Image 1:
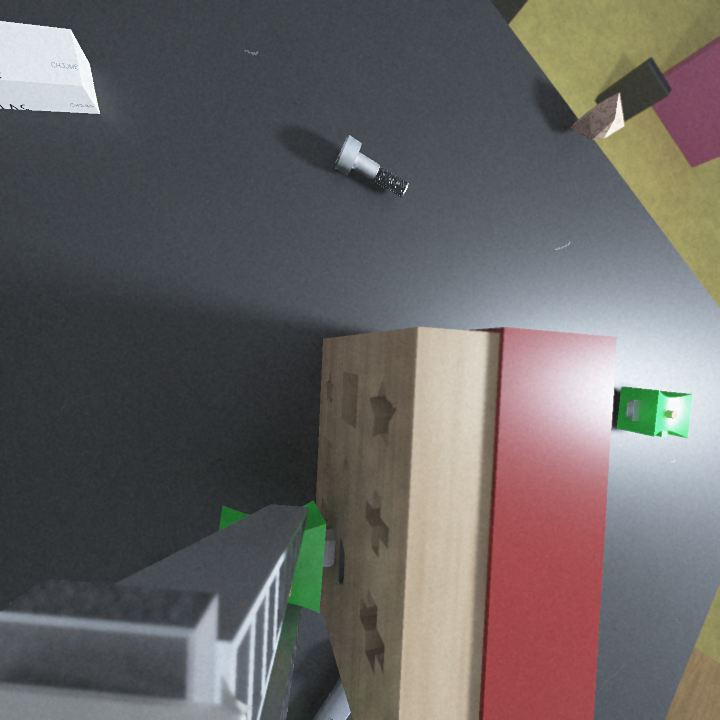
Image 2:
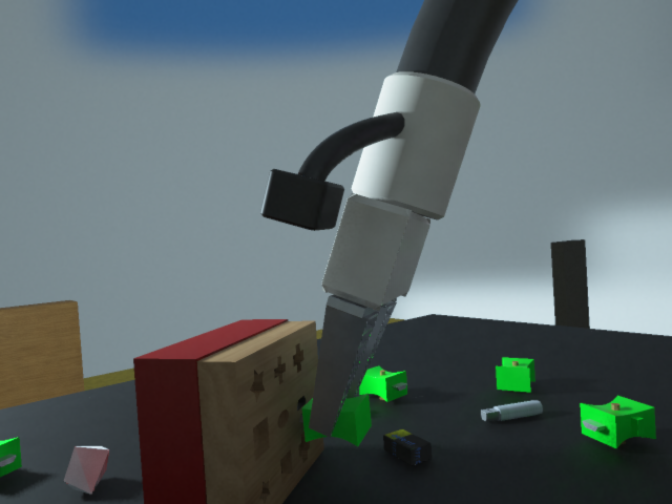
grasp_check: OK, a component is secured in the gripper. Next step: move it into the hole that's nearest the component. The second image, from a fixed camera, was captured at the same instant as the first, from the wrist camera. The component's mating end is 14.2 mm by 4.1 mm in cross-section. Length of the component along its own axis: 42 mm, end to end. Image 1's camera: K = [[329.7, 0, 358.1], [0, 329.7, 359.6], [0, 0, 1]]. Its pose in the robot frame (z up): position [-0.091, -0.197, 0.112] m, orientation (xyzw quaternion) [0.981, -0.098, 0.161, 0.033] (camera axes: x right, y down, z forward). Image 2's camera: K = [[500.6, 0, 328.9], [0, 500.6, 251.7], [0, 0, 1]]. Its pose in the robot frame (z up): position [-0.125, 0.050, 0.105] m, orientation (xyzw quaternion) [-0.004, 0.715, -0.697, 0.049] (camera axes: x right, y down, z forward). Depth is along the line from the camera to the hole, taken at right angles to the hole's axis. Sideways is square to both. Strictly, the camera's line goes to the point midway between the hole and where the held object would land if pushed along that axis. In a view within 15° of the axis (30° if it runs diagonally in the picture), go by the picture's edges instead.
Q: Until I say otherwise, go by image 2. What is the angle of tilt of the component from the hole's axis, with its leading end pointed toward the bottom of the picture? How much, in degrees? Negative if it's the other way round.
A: -1
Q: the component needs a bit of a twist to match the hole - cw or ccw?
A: cw
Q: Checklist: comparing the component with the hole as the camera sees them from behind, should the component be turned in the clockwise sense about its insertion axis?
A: Yes
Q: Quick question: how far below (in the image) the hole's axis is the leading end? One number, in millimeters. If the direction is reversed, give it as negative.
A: 8.0
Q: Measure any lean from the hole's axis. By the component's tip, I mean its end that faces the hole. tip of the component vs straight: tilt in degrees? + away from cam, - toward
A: +3°
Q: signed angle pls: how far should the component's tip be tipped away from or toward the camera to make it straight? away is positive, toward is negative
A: -3°
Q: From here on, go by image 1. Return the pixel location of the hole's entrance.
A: (341, 564)
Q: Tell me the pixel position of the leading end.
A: (333, 549)
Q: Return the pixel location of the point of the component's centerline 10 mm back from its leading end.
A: (308, 552)
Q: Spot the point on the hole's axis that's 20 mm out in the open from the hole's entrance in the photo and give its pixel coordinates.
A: (286, 573)
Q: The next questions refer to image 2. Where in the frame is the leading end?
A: (303, 415)
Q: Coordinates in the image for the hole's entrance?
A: (301, 402)
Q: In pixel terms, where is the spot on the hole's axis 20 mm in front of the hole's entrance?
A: (329, 403)
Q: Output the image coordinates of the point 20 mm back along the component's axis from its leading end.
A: (331, 416)
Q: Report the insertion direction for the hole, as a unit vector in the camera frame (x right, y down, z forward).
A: [-0.95, 0.05, 0.31]
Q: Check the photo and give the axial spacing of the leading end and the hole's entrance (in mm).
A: 1.0
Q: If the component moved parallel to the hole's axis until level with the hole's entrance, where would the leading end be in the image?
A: (302, 414)
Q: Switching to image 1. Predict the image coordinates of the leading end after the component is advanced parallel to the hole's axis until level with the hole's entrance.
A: (335, 549)
